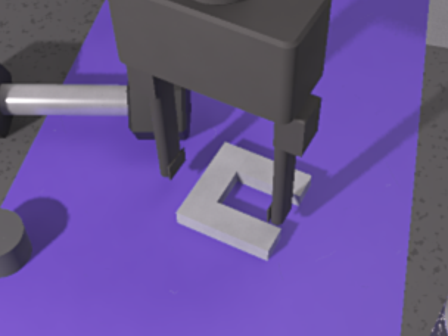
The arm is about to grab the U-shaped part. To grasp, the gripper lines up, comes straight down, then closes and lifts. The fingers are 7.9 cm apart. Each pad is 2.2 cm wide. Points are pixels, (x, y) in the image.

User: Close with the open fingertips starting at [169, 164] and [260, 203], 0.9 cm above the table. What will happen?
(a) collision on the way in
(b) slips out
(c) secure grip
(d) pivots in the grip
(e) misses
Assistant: c
